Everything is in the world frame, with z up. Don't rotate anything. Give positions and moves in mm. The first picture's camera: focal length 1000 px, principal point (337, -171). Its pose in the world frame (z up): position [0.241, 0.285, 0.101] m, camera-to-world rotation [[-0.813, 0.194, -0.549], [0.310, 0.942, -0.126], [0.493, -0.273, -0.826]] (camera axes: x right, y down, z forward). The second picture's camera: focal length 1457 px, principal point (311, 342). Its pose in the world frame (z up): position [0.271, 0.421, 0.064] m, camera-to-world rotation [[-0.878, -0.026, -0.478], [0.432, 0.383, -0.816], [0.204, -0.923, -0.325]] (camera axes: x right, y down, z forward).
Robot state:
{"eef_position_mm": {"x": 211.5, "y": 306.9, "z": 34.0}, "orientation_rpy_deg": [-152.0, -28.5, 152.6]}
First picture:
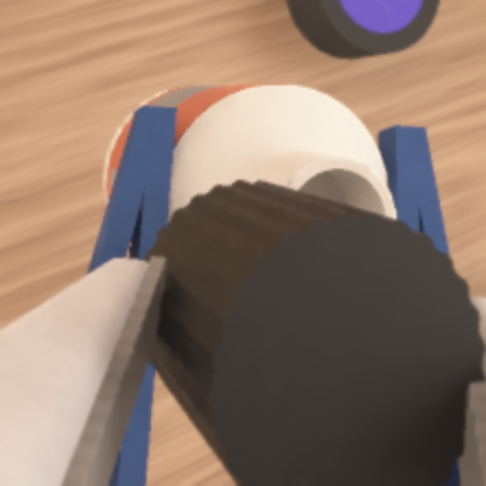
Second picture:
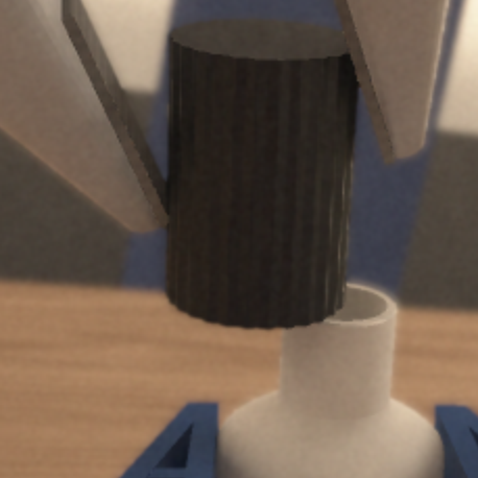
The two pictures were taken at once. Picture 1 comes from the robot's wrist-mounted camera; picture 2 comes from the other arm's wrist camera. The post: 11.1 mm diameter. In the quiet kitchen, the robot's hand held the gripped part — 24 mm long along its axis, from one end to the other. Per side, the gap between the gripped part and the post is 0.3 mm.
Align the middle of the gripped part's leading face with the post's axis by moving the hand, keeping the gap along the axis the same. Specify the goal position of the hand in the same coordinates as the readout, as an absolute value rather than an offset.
{"x": 202.1, "y": 305.8, "z": 35.6}

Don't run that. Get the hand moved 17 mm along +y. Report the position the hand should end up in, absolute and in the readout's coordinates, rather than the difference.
{"x": 211.5, "y": 323.9, "z": 34.0}
